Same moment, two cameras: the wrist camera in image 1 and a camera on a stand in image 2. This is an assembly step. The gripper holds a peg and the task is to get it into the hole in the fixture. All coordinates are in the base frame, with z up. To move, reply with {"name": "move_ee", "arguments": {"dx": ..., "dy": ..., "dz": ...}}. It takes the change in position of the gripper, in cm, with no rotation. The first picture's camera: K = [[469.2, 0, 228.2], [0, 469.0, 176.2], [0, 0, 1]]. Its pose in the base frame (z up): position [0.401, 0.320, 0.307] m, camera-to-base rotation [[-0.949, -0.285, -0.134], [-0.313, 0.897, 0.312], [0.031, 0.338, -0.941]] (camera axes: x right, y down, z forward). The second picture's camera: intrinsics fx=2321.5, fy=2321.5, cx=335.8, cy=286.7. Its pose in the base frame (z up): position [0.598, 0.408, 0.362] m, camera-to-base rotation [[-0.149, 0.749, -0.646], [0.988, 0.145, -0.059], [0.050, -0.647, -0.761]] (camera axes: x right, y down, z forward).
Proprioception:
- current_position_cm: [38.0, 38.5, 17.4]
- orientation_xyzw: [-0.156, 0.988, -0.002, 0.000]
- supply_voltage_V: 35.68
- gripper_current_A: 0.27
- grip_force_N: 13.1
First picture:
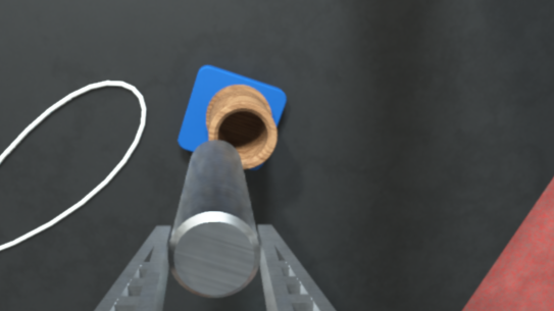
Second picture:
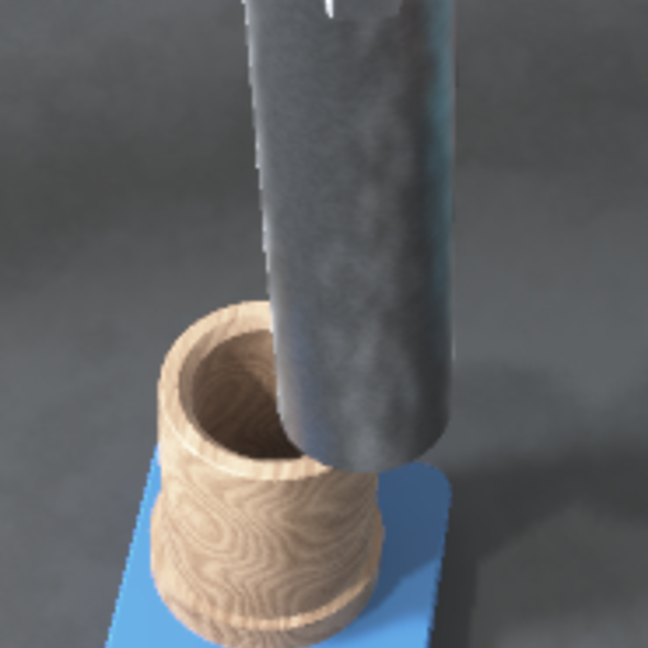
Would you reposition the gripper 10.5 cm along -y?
{"name": "move_ee", "arguments": {"dx": 0.0, "dy": -10.5, "dz": 0.0}}
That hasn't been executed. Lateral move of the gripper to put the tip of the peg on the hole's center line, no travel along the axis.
{"name": "move_ee", "arguments": {"dx": -1.0, "dy": -1.6, "dz": 0.0}}
